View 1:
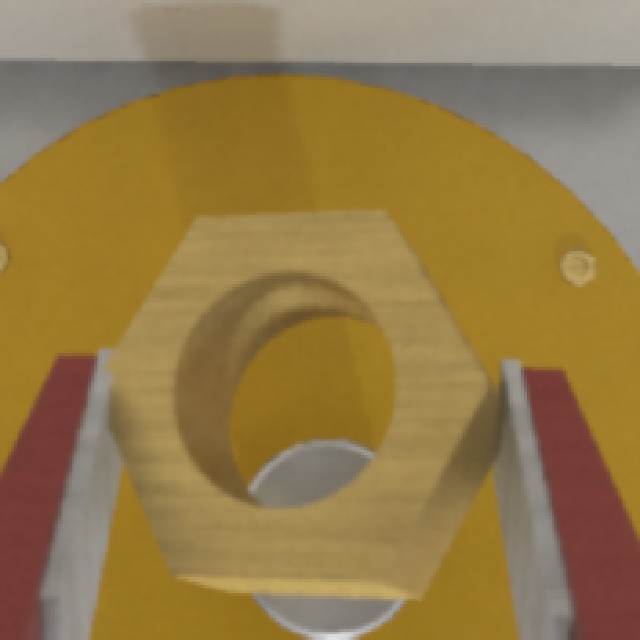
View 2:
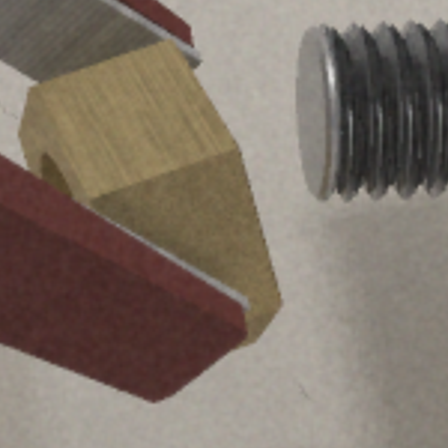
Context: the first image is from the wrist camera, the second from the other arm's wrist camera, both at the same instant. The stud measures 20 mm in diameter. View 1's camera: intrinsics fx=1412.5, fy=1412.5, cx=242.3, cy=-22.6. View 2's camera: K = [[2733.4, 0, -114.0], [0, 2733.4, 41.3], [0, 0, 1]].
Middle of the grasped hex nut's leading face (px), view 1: [329, 421]
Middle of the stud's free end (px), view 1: [329, 538]
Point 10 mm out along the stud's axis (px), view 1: [331, 543]
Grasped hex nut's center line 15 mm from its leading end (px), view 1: [288, 390]
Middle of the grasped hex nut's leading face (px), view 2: [216, 191]
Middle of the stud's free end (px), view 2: [310, 113]
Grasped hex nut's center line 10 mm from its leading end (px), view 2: [133, 221]
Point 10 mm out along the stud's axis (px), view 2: [219, 117]
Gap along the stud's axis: 9.6 mm
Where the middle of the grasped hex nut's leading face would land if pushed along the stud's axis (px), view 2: [301, 188]
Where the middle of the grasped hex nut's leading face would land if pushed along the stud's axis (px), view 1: [328, 424]

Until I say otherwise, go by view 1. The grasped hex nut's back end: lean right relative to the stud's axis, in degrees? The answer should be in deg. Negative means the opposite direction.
-15

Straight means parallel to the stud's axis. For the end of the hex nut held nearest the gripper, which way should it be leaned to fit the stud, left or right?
right

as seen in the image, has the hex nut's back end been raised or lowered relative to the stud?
it's been raised.

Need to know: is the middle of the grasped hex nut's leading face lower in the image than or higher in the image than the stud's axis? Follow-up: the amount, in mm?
Higher, 11.3 mm

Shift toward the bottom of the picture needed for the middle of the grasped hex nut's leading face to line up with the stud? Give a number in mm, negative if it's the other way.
+11.3

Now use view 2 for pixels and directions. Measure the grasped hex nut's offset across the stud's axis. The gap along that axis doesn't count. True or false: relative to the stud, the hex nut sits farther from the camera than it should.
True
